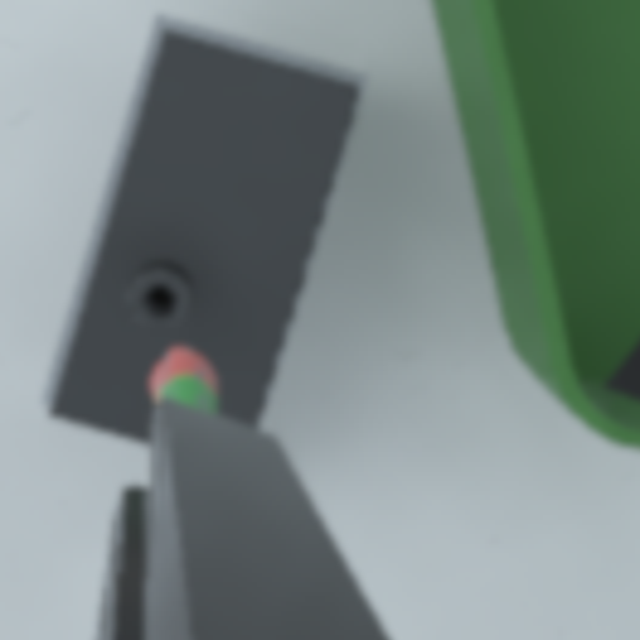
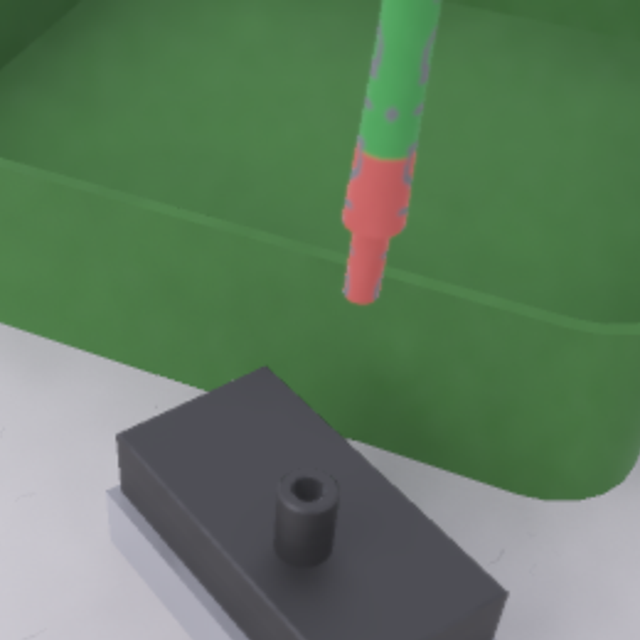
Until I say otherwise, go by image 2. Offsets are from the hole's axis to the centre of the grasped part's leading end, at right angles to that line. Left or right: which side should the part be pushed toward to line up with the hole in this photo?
left

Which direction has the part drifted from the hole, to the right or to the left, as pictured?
It has drifted to the right.

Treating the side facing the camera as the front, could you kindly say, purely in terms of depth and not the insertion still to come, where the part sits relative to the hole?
Behind it

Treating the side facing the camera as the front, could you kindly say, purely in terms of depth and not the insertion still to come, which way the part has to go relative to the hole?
Toward the front

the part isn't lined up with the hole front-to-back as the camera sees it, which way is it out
back, away from the camera

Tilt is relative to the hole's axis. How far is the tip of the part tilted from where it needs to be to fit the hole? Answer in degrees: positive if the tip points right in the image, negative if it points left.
-2°
